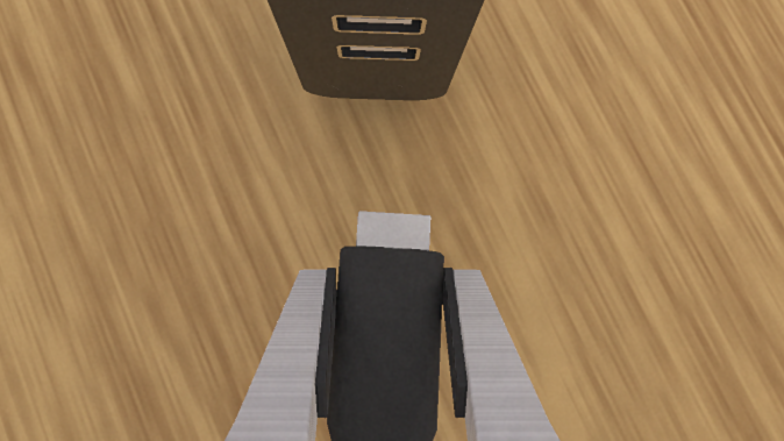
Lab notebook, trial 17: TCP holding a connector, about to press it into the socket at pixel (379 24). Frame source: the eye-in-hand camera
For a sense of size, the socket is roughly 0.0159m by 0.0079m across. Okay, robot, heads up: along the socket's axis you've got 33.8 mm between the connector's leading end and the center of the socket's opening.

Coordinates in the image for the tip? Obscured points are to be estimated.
[394, 215]

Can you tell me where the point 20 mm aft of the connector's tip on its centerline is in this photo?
[388, 312]

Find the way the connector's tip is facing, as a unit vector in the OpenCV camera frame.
[0.06, -0.96, 0.26]

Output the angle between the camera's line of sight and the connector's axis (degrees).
82°

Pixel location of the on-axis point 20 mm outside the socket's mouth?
[375, 129]

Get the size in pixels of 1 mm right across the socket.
5.3

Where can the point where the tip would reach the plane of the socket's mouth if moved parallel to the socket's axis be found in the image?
[398, 61]

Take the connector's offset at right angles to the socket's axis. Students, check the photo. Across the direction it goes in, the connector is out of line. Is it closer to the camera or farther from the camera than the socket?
Farther

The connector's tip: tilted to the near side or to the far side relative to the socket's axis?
Far side

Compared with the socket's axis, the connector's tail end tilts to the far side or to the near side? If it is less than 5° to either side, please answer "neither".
neither

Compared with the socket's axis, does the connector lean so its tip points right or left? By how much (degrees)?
Right, 2°

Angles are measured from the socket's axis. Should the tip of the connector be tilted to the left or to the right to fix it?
The tip should be tilted to the left.
